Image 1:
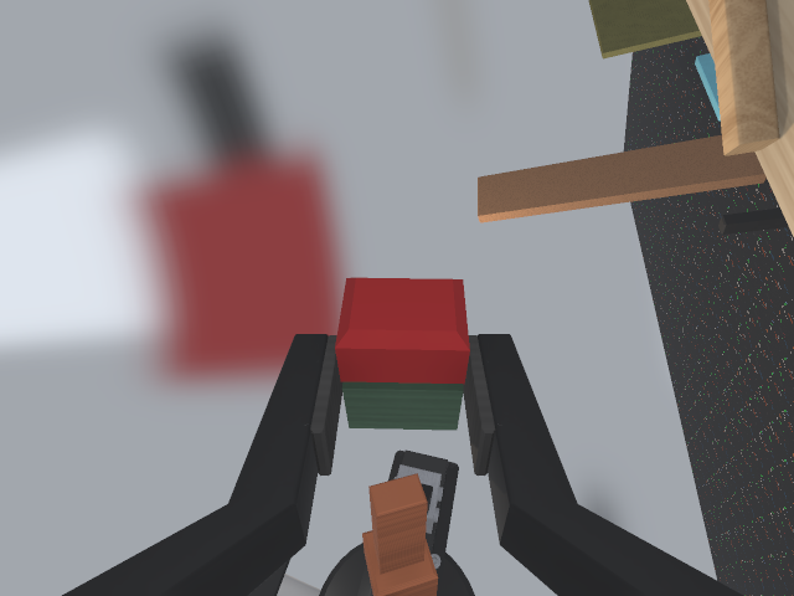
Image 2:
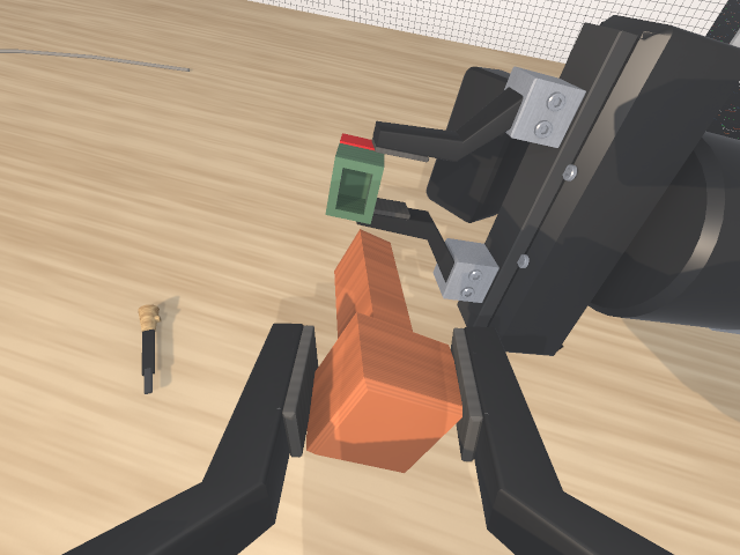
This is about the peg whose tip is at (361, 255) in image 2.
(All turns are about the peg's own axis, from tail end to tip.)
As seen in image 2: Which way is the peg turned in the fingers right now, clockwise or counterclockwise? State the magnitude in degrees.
30.0° clockwise

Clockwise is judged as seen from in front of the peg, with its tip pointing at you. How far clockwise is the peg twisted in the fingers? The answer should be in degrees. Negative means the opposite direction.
-30.0

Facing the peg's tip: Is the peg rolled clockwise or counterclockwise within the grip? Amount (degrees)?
30.0° counterclockwise

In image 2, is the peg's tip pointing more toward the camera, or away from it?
away

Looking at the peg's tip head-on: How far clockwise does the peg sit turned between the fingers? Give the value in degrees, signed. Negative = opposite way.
-30.0
